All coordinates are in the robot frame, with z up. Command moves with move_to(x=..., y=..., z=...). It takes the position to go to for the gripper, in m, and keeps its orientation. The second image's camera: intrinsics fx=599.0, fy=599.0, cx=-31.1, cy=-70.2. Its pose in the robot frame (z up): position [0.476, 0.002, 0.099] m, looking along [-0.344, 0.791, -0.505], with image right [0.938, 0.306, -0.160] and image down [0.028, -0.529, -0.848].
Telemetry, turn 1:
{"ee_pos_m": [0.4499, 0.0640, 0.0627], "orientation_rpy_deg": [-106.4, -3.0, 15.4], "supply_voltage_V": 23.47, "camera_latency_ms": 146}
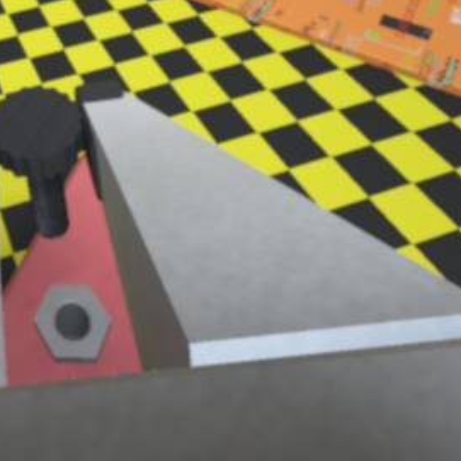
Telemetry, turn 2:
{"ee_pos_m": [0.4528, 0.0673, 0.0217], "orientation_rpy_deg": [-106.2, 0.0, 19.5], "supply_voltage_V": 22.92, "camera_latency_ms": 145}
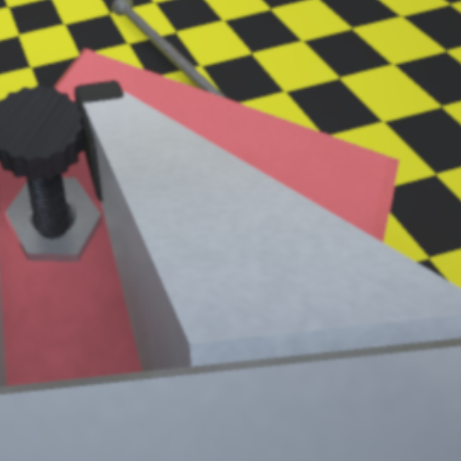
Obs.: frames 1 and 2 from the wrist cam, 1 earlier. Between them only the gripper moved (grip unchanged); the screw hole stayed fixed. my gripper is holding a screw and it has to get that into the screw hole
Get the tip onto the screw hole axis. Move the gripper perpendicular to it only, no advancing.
move_to(x=0.4523, y=0.0694, z=0.0217)
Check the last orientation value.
[-106.2, 0.0, 19.5]
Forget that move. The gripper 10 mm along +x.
move_to(x=0.4628, y=0.0673, z=0.0217)
